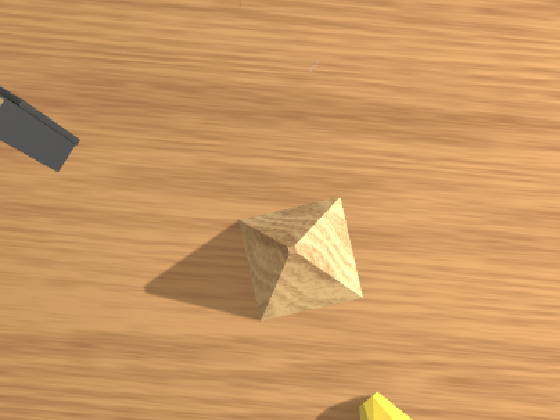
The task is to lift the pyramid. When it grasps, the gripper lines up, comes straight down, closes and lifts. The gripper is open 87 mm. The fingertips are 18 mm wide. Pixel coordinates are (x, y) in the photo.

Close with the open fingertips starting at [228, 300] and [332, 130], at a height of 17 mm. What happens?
It slips out of the fingers as they lift.
